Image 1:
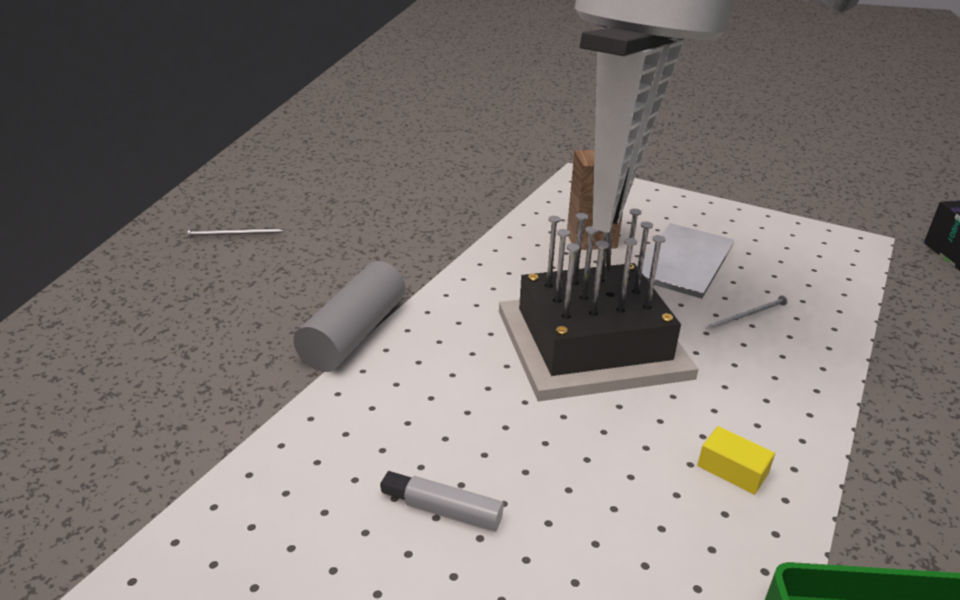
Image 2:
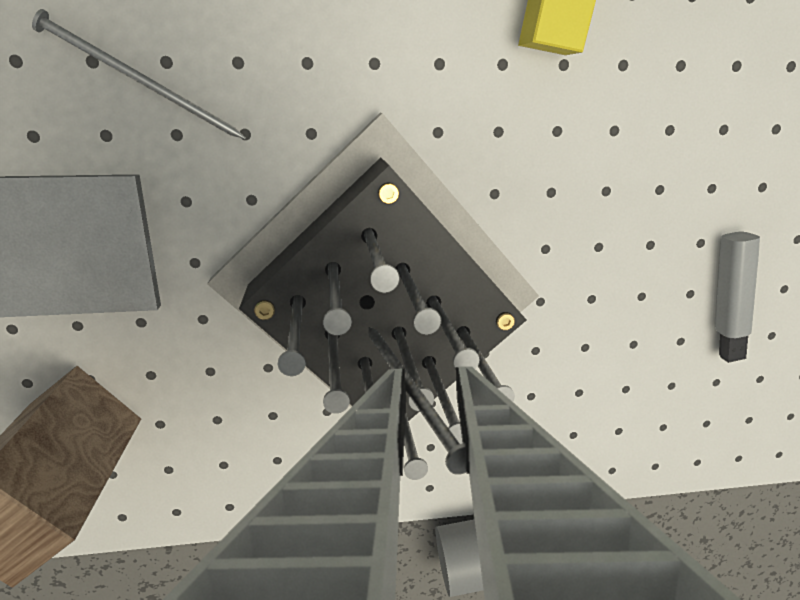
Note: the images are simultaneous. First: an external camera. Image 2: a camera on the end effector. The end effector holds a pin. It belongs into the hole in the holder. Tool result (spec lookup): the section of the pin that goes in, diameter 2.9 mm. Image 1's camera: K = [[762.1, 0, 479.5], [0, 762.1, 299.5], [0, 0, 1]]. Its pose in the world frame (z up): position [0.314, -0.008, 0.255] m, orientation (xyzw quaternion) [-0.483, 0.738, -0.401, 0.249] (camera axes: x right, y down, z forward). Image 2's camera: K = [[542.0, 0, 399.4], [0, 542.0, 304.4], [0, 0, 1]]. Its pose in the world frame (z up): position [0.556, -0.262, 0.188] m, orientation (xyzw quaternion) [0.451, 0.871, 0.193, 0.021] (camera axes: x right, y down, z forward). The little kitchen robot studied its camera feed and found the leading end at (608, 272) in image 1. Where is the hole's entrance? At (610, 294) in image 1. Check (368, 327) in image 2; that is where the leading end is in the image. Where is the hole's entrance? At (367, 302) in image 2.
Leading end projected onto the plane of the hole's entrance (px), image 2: (365, 311)
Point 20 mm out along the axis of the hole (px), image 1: (614, 262)
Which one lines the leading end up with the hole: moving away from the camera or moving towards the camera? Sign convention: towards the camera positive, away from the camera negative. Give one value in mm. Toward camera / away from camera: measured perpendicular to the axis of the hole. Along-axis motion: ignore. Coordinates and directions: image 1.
+1.4
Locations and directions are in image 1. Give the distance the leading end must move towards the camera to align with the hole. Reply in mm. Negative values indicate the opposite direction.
+1.4
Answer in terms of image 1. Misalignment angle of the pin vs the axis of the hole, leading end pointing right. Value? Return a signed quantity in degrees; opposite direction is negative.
+5
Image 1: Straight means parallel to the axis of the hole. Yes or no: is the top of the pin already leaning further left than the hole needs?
yes
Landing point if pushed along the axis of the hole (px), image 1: (605, 292)
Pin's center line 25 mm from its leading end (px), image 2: (397, 367)
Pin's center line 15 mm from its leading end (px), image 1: (608, 250)
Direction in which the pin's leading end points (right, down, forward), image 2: [-0.33, -0.37, 0.87]
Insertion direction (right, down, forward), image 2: [-0.14, -0.36, 0.92]
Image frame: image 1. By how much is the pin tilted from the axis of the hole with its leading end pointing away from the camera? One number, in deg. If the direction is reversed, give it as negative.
+11
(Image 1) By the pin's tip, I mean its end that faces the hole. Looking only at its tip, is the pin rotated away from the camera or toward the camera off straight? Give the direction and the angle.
Away from the camera, 11°
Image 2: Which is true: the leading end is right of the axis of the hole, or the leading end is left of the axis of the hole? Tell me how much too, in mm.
1.1 mm left
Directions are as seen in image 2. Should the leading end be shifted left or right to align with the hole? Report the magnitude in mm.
1.1 mm right
